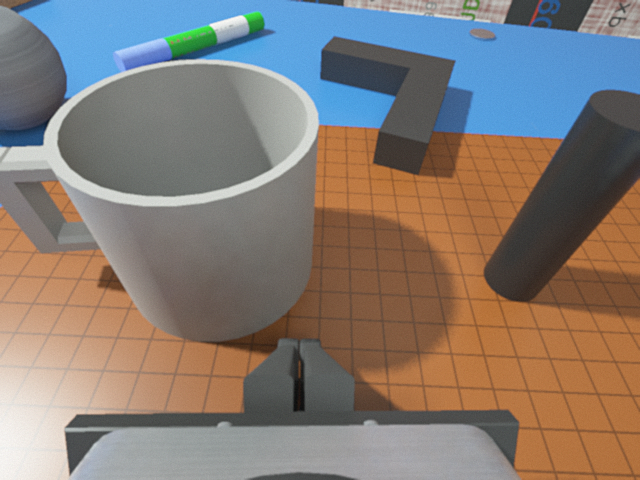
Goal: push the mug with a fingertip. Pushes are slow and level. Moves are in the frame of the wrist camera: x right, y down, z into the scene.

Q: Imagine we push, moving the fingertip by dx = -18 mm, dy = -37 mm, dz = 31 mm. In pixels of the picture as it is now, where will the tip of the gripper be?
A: (264, 259)

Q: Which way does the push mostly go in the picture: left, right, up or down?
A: up

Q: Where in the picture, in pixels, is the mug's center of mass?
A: (198, 214)

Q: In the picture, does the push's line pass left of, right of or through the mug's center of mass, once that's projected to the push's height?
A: Right of it

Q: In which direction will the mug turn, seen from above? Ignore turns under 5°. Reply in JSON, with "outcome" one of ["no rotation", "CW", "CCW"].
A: {"outcome": "CCW"}

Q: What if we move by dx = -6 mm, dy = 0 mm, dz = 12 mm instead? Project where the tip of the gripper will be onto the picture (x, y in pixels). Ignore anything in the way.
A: (286, 354)
